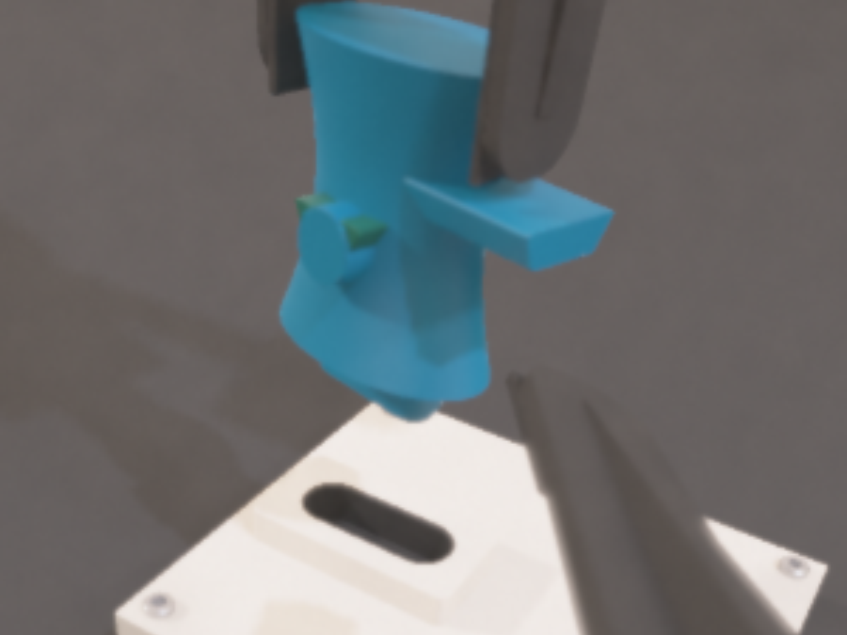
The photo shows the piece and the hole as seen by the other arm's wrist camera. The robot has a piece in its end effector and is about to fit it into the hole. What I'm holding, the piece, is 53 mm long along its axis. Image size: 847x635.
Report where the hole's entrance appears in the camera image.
(377,521)

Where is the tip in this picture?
(375,388)

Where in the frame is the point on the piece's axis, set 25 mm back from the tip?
(394,243)

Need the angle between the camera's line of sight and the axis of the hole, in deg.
51.1 degrees

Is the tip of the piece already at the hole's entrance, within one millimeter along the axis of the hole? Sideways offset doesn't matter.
No

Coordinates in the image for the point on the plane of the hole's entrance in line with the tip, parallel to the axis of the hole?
(361,535)

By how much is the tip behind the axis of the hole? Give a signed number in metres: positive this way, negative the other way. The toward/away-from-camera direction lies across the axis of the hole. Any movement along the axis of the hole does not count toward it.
-0.0046

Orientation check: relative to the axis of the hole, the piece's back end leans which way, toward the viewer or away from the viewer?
Away

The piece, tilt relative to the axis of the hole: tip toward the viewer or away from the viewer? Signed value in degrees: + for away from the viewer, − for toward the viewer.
-2.0

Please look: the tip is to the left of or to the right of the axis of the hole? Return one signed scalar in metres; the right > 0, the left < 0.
-0.0026

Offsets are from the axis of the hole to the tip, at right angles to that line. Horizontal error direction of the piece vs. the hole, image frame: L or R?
L

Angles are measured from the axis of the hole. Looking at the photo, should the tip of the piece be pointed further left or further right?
It should be pointed further right.

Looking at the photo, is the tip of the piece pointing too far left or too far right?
It's pointing too far left.

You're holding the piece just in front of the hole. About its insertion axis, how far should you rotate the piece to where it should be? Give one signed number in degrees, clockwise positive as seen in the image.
-16.1°

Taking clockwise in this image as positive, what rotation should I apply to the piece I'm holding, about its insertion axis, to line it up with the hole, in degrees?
-16.1°
